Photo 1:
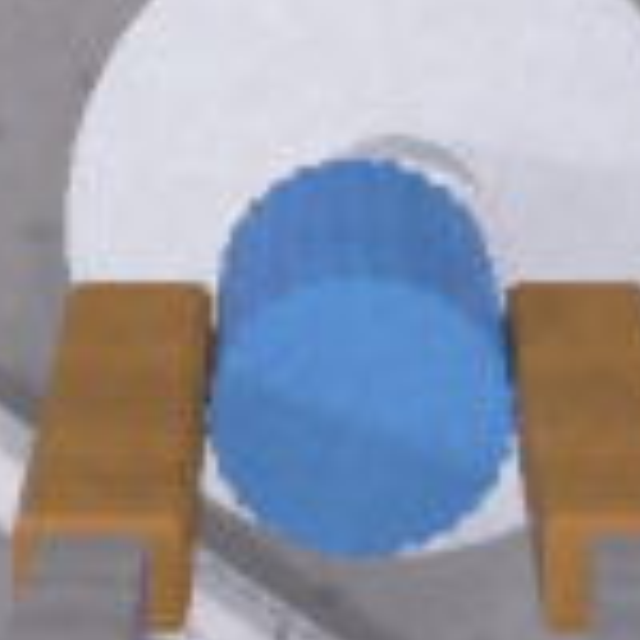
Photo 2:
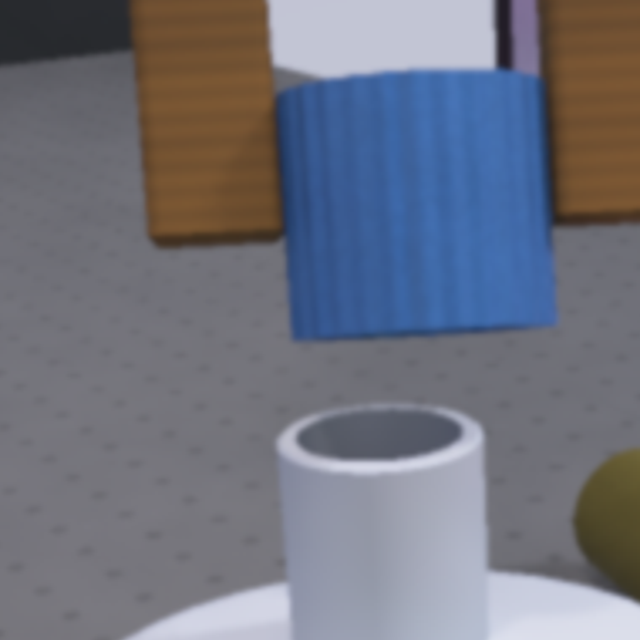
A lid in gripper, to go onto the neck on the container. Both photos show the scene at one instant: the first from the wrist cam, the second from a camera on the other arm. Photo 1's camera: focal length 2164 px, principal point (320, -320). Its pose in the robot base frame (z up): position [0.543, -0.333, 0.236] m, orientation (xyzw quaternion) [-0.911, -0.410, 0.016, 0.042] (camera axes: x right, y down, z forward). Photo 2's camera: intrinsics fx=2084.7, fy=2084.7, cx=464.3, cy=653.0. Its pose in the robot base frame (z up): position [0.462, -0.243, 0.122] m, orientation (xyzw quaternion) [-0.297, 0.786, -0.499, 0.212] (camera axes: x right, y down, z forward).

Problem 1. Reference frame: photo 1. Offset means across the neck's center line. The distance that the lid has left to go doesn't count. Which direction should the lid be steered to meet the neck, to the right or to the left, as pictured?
It should be steered to the right.
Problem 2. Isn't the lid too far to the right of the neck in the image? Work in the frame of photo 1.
No
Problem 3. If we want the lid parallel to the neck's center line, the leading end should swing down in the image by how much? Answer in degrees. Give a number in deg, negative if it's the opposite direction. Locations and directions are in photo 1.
17
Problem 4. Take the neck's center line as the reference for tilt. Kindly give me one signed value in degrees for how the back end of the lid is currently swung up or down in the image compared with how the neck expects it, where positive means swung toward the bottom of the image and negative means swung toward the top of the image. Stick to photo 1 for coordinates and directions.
+17°
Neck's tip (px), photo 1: (404, 266)
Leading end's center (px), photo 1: (356, 285)
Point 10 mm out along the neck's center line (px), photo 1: (410, 292)
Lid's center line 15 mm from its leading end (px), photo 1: (359, 398)
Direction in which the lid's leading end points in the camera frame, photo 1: [0.00, -0.21, 0.98]
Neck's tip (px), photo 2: (379, 434)
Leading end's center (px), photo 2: (424, 333)
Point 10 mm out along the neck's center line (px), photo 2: (372, 303)
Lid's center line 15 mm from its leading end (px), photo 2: (412, 124)
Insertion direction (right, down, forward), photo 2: [0.04, 0.91, 0.41]
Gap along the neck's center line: 0.75 cm
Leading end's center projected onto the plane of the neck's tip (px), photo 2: (429, 431)
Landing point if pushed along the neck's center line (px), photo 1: (353, 266)
